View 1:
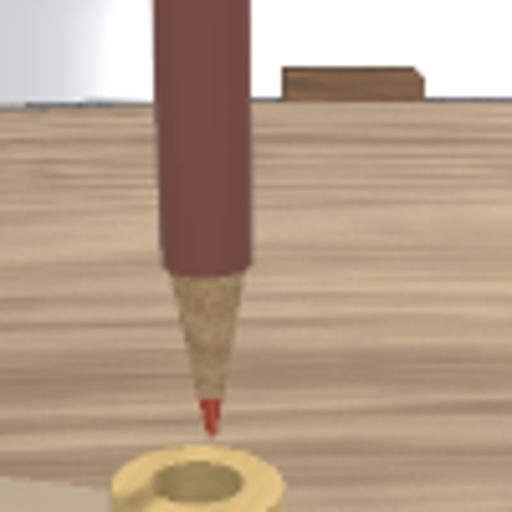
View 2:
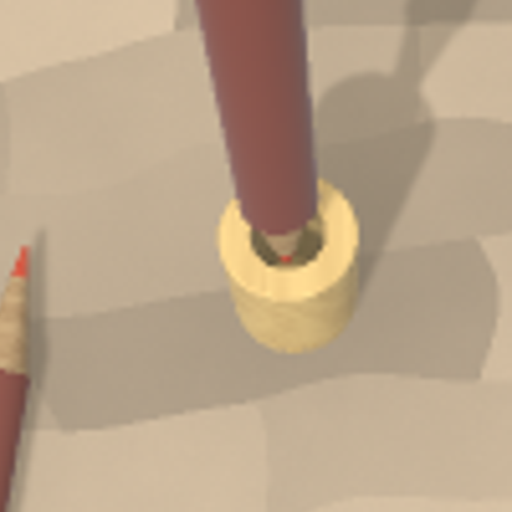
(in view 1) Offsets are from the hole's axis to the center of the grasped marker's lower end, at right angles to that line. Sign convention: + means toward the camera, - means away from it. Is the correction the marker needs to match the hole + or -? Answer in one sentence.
The correction is +.
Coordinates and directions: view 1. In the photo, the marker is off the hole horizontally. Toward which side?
The right side
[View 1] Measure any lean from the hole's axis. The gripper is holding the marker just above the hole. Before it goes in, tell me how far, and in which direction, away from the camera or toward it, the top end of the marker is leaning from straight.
4 degrees, toward the camera
